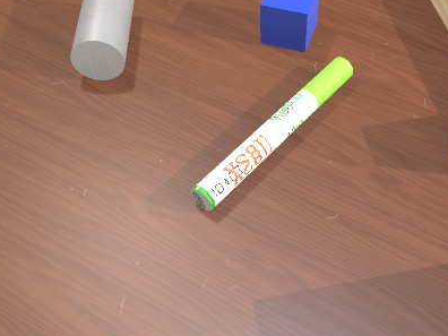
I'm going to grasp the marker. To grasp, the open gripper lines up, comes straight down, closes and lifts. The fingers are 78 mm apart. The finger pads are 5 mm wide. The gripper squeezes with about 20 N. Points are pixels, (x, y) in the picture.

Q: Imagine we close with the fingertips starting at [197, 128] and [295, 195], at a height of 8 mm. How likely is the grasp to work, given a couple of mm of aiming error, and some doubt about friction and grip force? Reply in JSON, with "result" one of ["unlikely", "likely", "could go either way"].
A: {"result": "likely"}
